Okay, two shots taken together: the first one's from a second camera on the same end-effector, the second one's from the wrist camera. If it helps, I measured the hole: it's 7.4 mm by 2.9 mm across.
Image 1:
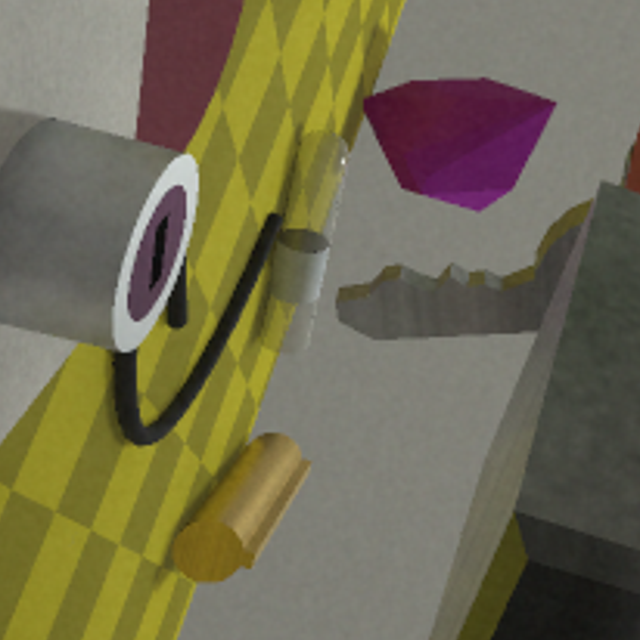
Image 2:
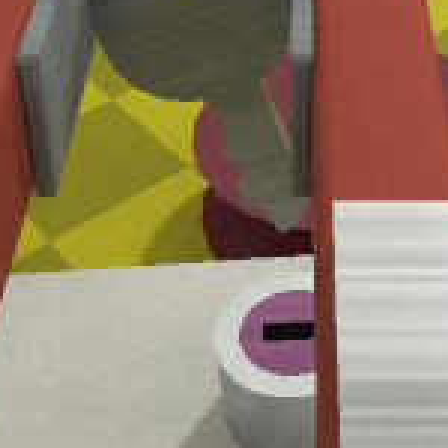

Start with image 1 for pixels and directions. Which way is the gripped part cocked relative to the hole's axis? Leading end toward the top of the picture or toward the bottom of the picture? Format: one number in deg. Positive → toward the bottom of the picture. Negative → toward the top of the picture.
17
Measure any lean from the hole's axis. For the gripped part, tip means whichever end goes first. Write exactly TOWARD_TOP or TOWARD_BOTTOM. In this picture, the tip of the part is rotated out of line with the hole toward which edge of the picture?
TOWARD_BOTTOM
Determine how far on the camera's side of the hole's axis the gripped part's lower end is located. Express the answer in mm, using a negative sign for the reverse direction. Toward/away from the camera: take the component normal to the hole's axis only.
-0.4
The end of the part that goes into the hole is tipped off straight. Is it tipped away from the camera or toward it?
away
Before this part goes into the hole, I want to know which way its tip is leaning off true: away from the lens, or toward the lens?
Away from the lens
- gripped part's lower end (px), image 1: [338, 304]
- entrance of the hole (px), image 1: [158, 252]
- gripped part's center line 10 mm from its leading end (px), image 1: [447, 299]
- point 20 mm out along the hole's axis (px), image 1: [377, 307]
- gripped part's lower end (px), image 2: [288, 222]
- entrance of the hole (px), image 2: [294, 331]
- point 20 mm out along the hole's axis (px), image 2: [279, 198]
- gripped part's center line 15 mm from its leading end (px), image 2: [239, 110]
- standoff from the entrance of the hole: 16.5 mm
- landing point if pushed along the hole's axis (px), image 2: [300, 330]
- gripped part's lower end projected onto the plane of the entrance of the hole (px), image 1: [157, 258]
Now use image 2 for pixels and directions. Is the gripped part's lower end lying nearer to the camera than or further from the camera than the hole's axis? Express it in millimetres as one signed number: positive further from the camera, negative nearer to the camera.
-0.1
